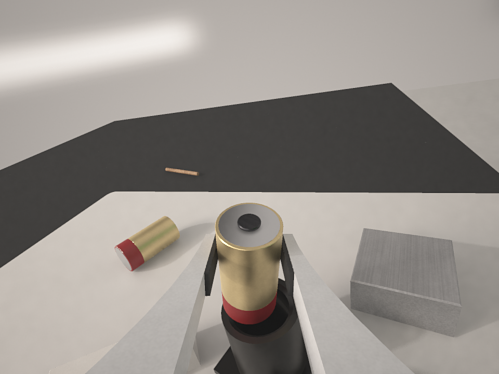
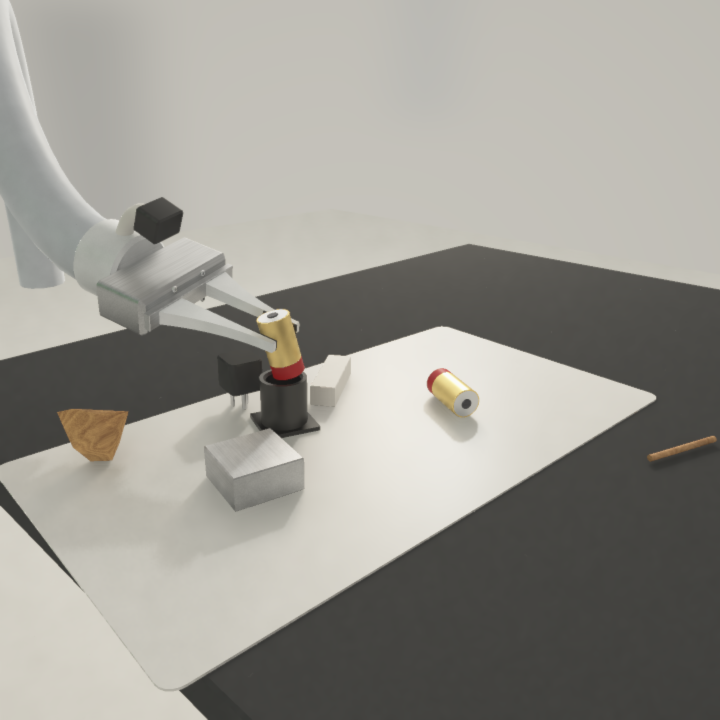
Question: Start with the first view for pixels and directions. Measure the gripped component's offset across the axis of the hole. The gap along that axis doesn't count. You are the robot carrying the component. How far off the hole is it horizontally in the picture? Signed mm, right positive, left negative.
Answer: -4.1 mm
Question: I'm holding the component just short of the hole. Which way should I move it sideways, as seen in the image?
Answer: Right.
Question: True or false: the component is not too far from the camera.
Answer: False
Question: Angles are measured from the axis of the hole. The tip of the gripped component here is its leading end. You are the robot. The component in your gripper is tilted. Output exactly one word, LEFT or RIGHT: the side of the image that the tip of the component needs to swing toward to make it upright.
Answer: RIGHT
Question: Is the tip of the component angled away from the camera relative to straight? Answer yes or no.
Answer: yes
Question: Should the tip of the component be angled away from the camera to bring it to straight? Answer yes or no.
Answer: no
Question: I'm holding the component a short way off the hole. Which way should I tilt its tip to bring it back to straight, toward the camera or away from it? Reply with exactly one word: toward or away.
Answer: toward
